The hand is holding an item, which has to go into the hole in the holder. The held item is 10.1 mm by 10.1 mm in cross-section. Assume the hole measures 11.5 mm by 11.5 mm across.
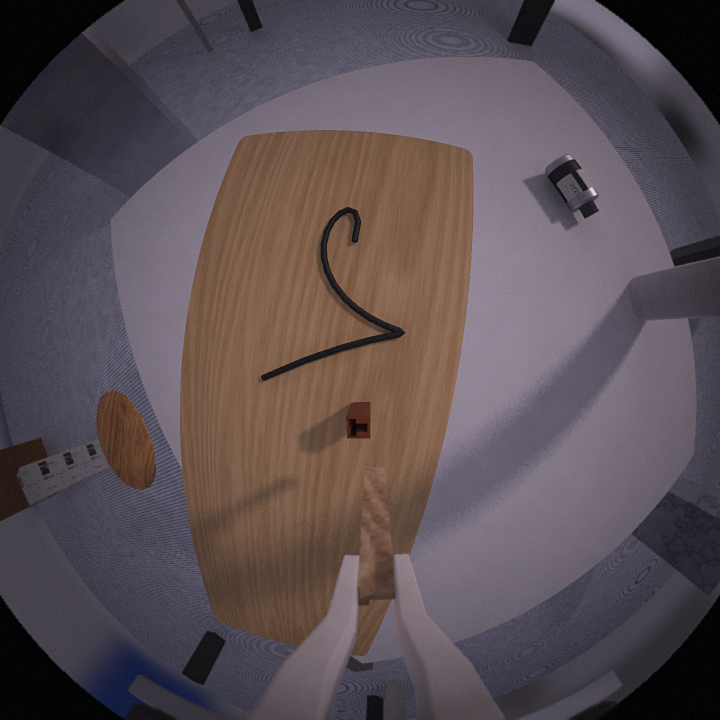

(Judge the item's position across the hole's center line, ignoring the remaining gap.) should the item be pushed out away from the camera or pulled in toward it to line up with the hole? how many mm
pulled in toward the camera, 15.9 mm
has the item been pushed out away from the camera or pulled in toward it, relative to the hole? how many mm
pushed out away from the camera, 15.9 mm
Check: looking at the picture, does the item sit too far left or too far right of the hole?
Too far right
